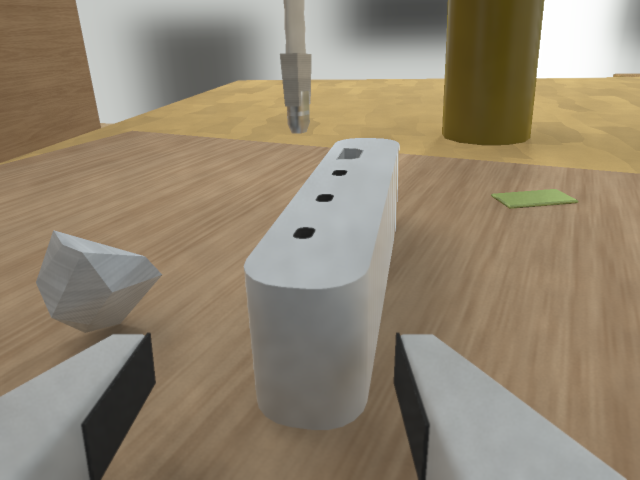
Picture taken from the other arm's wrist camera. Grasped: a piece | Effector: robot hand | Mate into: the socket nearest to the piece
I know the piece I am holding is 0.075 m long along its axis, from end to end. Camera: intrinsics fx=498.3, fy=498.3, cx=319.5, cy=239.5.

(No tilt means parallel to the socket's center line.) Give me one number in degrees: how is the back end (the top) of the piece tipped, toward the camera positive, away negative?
-5.0°

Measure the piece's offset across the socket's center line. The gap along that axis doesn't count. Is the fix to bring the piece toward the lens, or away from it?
Toward the lens, 3 mm.
